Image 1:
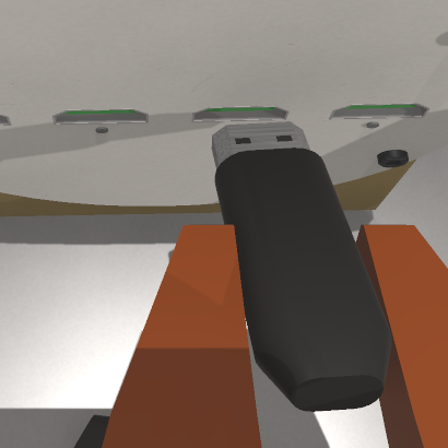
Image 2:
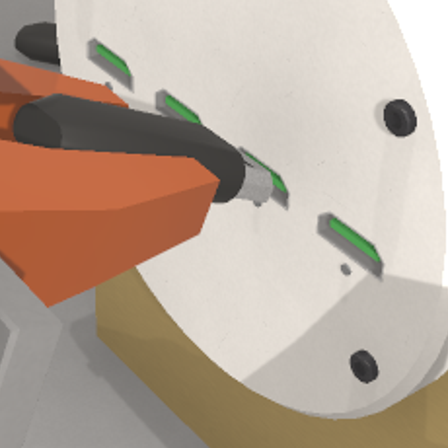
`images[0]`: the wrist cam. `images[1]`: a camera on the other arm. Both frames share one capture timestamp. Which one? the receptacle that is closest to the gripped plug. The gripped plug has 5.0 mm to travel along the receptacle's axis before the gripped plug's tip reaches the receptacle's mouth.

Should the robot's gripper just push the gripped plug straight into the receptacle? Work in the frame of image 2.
No. Tilt the gripped plug's tail end 19° down in the image and 24° away from the camera, pivoting on its tip. Move the gripped plug 1.7 mm down in the image and 4.0 mm away from the camera. Then slide it straight in.
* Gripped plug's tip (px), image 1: (257, 133)
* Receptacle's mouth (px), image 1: (240, 113)
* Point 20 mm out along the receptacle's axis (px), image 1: (250, 237)
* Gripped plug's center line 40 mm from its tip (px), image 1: (323, 348)
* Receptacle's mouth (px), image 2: (259, 174)
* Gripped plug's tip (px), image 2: (244, 169)
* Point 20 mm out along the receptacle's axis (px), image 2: (162, 215)
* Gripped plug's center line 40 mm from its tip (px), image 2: (69, 138)
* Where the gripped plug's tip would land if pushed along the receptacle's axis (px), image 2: (268, 160)
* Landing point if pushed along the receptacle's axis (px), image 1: (254, 103)
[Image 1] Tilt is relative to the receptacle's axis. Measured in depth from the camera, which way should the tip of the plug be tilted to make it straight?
Toward the camera
